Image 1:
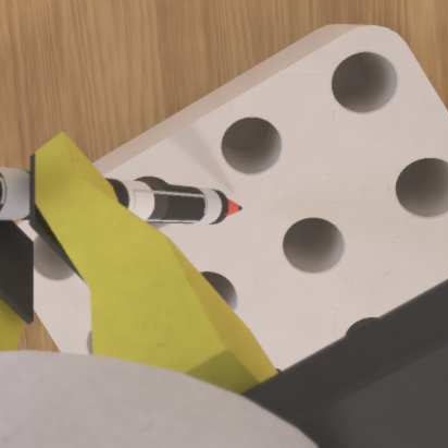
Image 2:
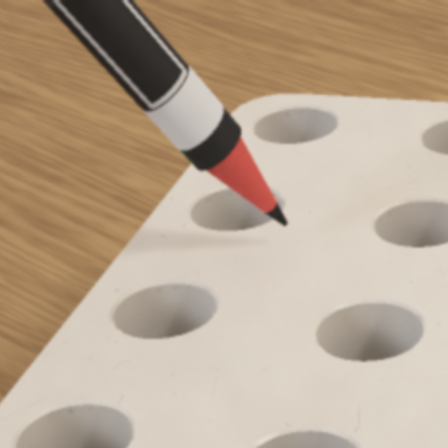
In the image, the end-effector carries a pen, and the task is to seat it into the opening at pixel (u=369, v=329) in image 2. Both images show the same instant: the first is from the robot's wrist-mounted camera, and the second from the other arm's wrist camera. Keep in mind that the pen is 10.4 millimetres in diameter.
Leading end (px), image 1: (240, 208)
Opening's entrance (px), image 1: (208, 298)
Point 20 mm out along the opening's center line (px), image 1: (209, 322)
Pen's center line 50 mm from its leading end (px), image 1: (157, 203)
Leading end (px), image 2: (285, 224)
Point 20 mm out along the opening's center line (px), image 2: (360, 218)
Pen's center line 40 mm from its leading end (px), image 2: (133, 51)
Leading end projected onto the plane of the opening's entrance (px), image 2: (288, 245)
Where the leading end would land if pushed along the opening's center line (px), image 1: (240, 205)

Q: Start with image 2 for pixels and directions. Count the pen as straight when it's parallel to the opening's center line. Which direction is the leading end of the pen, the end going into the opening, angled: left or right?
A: right

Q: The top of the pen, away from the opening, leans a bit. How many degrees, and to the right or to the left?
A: 31° to the left

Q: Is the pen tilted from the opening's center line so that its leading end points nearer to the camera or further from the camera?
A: Further

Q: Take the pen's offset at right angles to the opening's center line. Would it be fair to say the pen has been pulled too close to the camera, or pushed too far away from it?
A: pushed

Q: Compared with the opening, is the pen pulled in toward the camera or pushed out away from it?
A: Pushed out
